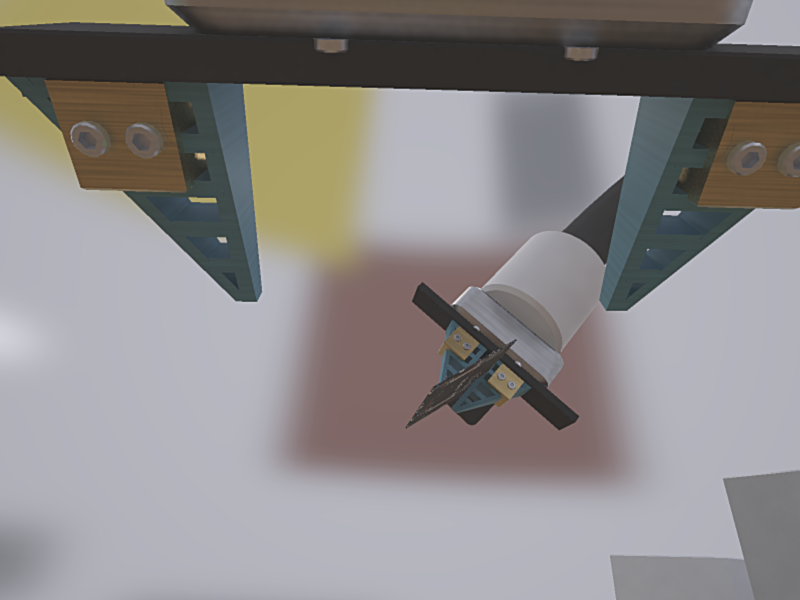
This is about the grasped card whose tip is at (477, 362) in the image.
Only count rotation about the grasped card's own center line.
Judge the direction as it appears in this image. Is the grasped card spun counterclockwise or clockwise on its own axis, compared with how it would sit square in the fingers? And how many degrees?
17 deg clockwise

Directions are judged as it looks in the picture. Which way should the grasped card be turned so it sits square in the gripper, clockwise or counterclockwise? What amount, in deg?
17 deg counterclockwise
